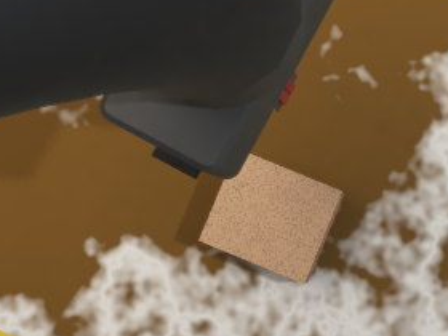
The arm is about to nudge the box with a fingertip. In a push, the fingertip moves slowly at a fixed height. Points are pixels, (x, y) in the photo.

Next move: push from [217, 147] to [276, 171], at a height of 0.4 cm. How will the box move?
It slides, and turns clockwise by about 30° (seen from above).
